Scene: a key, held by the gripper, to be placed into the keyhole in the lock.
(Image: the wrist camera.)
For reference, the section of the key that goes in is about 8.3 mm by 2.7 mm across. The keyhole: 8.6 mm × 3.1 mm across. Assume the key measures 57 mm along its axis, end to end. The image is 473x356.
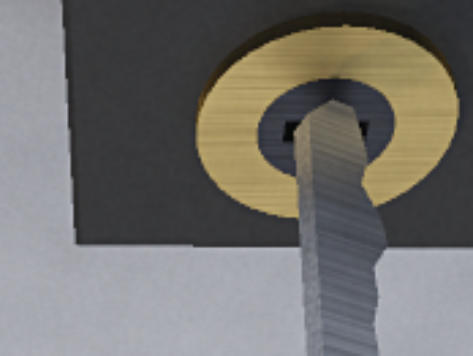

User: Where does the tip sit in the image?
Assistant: (335, 112)
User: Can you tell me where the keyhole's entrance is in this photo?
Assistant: (325, 131)
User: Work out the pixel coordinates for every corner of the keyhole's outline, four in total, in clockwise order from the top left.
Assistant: (285, 119), (369, 120), (364, 142), (282, 141)
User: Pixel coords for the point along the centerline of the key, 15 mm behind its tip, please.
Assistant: (343, 231)
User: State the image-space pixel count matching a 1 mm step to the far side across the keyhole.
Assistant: 7.0
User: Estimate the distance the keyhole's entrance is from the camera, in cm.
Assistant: 14.3 cm
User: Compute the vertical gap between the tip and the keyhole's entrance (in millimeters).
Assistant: 1.3
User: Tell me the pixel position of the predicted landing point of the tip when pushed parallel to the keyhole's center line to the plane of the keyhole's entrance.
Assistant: (334, 102)
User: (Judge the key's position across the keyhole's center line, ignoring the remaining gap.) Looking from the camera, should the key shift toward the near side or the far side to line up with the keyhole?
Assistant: Far side
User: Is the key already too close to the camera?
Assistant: Yes
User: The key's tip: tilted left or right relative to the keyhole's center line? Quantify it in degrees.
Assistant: 0.0°
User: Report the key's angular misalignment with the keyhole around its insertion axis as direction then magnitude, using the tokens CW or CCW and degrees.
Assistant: CW 24.3
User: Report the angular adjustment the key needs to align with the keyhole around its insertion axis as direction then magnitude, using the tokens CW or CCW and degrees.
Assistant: CCW 24.3
